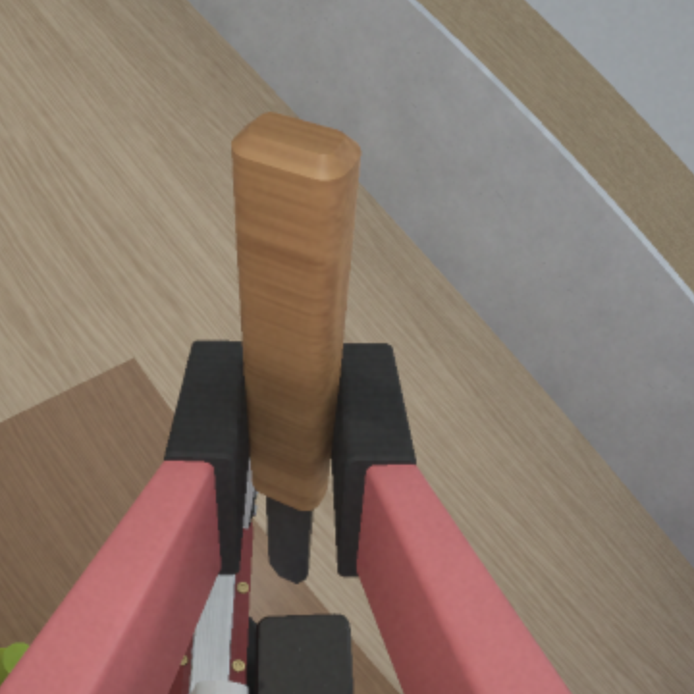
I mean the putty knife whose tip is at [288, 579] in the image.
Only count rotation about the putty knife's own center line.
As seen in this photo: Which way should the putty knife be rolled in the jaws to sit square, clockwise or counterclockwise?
Counterclockwise

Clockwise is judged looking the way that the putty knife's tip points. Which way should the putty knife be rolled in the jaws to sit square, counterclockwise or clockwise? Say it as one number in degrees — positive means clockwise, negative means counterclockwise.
-25

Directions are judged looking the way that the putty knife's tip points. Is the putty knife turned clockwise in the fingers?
Yes
